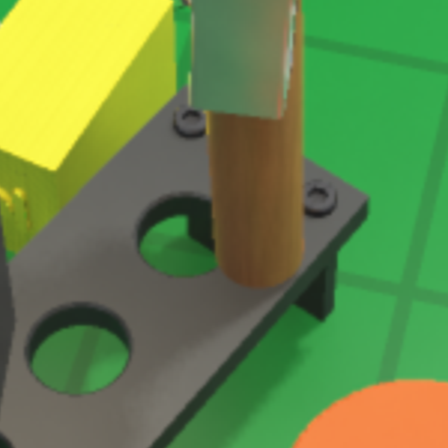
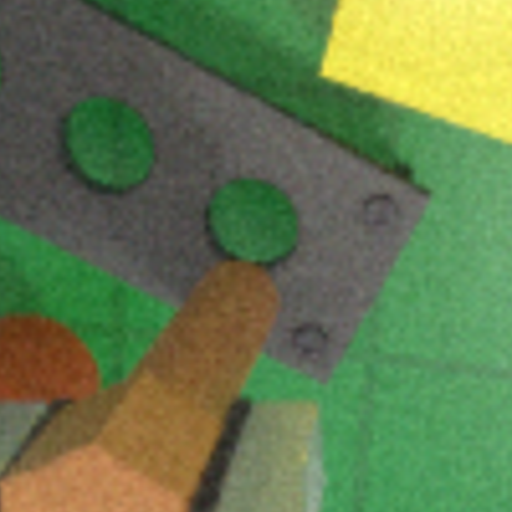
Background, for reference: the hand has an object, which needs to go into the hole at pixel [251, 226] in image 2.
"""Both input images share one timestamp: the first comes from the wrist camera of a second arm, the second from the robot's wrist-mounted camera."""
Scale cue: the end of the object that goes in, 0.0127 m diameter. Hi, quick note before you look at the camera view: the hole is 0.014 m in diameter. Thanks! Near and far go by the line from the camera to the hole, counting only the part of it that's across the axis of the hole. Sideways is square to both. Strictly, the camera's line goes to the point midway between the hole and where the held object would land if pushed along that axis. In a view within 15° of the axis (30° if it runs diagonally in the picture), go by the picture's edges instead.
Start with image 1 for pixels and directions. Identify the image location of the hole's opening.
(185, 233)
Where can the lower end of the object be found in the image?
(259, 254)
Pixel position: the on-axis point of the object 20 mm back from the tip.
(256, 173)
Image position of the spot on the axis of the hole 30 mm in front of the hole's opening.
(181, 108)
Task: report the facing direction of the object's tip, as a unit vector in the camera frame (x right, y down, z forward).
[-0.01, 0.60, 0.80]
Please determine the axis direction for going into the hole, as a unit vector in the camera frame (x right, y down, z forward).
[-0.04, 0.60, 0.80]
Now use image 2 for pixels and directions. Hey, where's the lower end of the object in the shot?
(238, 299)
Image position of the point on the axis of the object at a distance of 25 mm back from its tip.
(208, 348)
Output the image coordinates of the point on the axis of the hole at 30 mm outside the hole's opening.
(216, 283)
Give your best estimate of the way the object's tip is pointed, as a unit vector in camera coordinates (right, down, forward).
[0.00, -0.39, 0.92]
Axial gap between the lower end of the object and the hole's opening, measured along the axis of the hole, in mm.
1 mm
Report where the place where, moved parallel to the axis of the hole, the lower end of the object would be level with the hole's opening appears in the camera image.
(239, 297)
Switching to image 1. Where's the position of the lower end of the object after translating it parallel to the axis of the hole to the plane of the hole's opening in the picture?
(259, 257)
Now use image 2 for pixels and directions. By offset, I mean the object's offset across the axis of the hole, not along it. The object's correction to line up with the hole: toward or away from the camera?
Toward
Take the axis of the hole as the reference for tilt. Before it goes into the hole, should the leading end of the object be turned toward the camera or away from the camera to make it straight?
toward
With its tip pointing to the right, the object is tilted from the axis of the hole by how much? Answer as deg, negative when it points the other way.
+1
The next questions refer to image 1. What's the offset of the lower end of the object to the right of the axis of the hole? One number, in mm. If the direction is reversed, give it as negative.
+11
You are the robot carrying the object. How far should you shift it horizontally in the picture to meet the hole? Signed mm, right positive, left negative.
-11 mm
